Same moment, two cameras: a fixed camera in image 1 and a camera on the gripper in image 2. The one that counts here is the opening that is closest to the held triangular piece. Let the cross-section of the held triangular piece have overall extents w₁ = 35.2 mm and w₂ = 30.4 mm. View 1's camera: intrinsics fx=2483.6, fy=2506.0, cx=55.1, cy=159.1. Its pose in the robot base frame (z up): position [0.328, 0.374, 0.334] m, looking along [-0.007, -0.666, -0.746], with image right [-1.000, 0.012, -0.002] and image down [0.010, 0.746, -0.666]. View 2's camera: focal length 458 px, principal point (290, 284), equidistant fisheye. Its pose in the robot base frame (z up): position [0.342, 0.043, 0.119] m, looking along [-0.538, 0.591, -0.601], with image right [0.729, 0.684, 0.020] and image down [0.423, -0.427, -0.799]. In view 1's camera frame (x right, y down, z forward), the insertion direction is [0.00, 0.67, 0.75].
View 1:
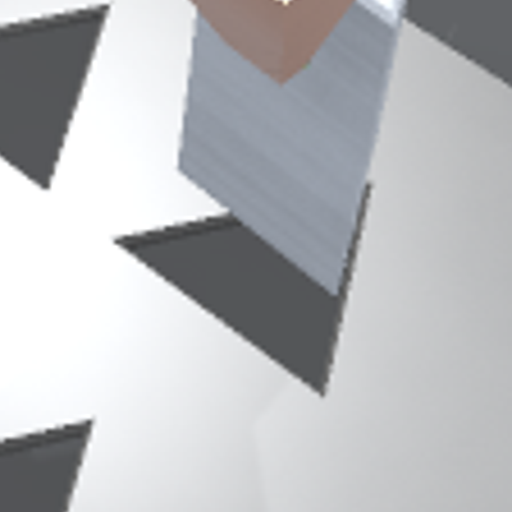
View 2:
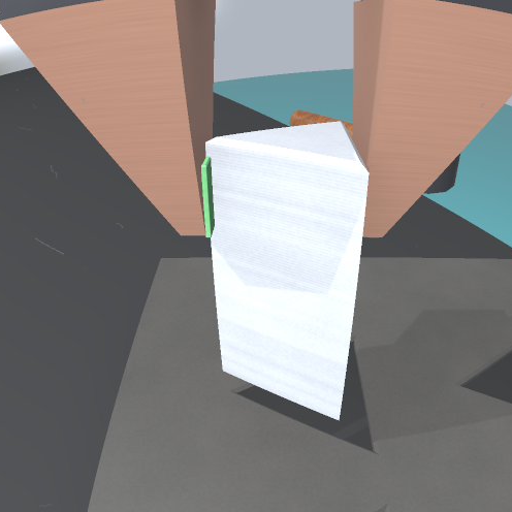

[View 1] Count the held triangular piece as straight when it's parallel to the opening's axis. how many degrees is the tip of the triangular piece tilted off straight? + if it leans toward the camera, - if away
-2°

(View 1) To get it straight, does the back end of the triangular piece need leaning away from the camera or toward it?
Away from the camera
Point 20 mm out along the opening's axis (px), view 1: (276, 189)
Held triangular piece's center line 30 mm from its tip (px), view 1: (318, 82)
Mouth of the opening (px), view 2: (322, 390)
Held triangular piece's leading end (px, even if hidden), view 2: (296, 374)
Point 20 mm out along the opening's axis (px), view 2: (327, 341)

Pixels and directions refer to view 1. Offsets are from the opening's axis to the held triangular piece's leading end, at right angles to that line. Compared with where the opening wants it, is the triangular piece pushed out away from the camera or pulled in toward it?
Pushed out

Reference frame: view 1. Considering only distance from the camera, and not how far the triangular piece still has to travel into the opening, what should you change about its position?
Move it closer to the camera
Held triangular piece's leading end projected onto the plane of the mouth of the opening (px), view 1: (292, 238)
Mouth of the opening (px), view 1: (268, 270)

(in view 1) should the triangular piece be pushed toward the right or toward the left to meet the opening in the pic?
toward the left

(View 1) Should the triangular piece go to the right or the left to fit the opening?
It should go to the left.
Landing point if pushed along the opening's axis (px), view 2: (295, 394)

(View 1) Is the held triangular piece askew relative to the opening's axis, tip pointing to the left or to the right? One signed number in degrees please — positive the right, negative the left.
-3
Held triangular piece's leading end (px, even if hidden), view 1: (296, 203)
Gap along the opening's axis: 8.8 mm
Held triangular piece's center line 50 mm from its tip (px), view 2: (302, 206)
